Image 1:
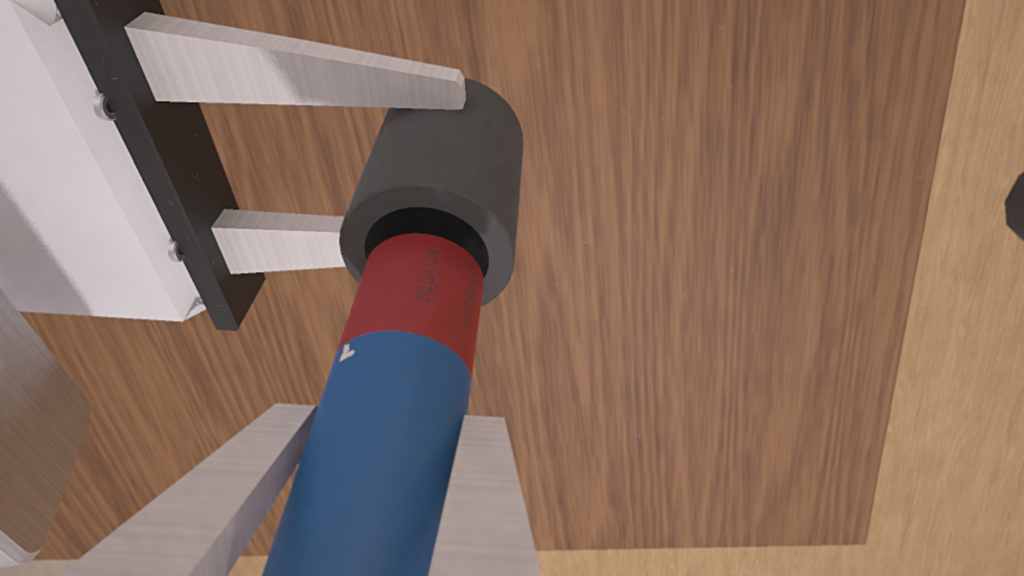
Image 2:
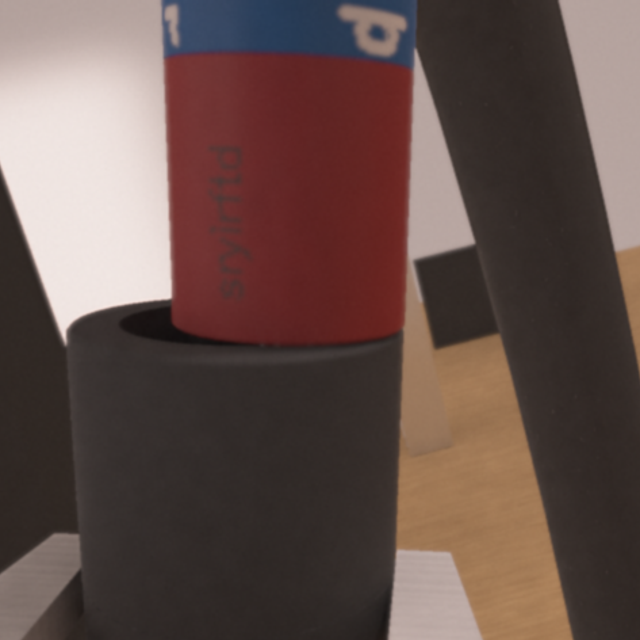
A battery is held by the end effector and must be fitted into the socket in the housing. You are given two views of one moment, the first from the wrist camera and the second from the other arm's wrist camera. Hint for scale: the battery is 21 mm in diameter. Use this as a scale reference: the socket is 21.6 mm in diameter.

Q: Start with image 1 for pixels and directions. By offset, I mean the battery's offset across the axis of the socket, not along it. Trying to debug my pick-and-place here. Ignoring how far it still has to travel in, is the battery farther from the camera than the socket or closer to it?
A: Farther
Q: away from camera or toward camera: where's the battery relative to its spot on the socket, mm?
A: away from camera, 4.9 mm
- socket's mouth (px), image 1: [427, 257]
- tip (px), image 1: [425, 278]
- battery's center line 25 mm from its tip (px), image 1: [399, 392]
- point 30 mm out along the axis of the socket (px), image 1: [393, 399]
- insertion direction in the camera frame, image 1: [0.04, -0.69, 0.73]
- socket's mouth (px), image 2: [240, 321]
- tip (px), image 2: [290, 323]
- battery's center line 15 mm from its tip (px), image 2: [290, 153]
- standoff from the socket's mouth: 0.1 mm
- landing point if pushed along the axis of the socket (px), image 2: [290, 325]
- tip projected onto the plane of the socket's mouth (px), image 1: [425, 277]
